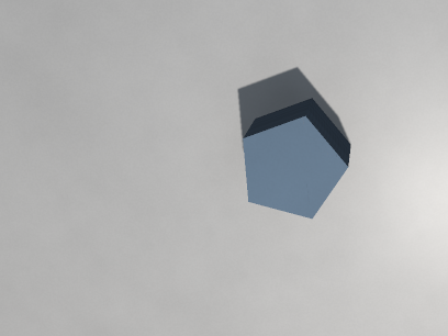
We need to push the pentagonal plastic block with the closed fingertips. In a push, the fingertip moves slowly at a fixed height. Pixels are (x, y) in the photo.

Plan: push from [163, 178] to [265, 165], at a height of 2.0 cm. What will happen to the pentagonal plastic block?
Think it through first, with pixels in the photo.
In the photo, it goes mostly right.
The center of mass is at [295, 157]. Projected to the push's height, it's at [294, 161].
The push's line passes through the center of mass.
Pushing right, through the center of mass, slides it with almost no turn.
Answer: It slides along with almost no turn.
